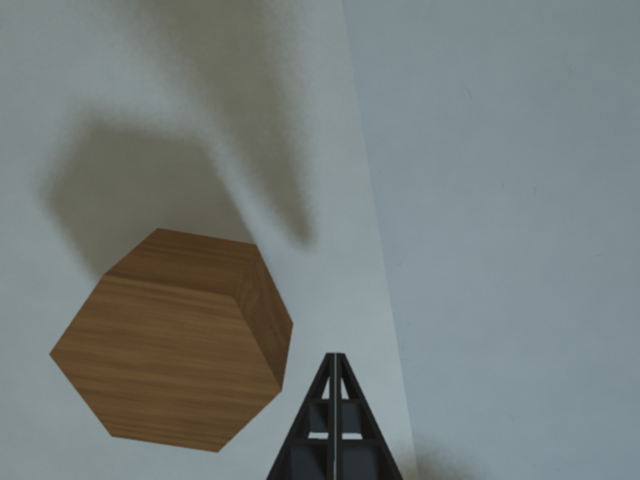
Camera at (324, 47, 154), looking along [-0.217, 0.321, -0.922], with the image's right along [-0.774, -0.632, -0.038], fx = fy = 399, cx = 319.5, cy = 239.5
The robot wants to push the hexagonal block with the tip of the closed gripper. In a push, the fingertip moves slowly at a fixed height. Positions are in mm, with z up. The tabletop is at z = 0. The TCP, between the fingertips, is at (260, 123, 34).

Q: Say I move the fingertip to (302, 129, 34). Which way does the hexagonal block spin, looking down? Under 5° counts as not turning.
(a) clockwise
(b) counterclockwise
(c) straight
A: b

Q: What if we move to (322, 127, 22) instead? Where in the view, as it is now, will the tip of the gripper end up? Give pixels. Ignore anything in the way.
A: (200, 258)

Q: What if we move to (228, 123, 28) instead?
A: (397, 394)
